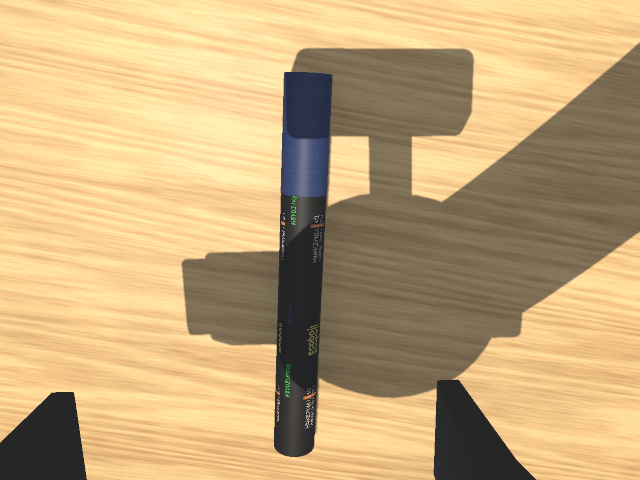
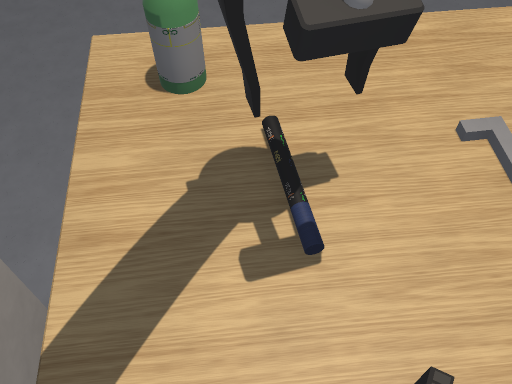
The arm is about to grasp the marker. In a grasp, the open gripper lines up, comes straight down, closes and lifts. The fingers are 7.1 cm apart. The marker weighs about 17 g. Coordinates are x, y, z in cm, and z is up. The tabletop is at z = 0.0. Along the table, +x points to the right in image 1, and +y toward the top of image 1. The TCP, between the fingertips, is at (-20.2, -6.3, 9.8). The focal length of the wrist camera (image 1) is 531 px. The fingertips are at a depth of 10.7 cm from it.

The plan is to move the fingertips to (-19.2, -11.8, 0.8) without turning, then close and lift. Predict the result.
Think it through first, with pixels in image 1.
Open fingertips: (216, 425) and (398, 419)
Their height above the table: 0.8 cm
Way in: clear.
The fingers overlap it by 0.8 cm from their tips.
Width at the pads: 1.5 cm
Once gripped, the pads press on it about 5° from head-on.
Weight: about 17 g
Center of mass: (300, 274), 6.2 cm horizontally from the middle of where it's gripped
The pads can hold that.
Answer: It's held firmly, and lifts cleanly.
